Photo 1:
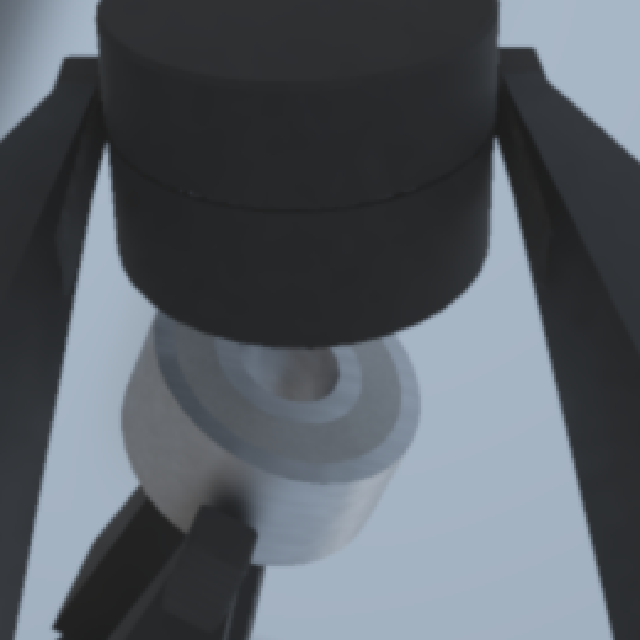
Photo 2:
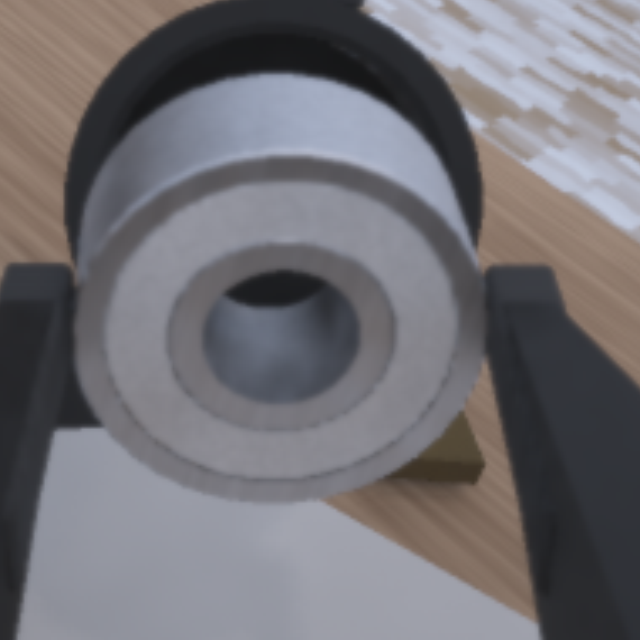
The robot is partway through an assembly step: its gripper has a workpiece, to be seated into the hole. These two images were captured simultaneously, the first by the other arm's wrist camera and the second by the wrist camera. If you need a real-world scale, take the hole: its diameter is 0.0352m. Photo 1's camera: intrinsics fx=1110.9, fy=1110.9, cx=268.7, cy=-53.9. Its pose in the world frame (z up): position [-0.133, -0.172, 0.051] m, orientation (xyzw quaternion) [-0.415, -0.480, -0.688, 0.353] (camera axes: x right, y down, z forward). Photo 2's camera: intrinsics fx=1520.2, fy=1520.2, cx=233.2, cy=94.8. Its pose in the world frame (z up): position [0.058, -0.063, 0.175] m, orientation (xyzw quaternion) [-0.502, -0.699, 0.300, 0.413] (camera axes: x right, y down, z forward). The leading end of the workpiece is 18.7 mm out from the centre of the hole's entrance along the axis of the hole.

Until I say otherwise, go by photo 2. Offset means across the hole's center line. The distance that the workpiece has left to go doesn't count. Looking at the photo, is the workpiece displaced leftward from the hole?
Yes
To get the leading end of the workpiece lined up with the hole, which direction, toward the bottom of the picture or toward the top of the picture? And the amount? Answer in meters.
Up, 0.0018 m
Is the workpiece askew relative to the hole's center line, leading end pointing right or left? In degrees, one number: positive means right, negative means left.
0
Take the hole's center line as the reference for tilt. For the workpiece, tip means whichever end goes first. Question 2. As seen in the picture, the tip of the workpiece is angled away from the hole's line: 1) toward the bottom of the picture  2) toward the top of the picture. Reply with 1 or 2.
2
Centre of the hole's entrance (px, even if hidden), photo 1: [302, 222]
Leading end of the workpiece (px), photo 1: [289, 357]
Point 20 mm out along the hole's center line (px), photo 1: [306, 360]
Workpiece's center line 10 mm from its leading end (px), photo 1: [263, 413]
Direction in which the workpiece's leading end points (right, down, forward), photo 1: [0.32, -0.85, -0.41]
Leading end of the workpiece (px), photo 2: [270, 247]
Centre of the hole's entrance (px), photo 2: [274, 202]
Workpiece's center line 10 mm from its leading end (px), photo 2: [277, 307]
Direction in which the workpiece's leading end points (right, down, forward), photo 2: [-0.04, -0.42, 0.91]
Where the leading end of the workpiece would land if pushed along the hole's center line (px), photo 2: [260, 219]
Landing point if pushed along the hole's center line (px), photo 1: [285, 227]
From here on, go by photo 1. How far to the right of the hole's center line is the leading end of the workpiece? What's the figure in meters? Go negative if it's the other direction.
-0.0021
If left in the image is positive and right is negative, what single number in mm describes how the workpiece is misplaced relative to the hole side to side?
+2.1 mm
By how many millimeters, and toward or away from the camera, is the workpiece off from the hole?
1.0 mm toward the camera.
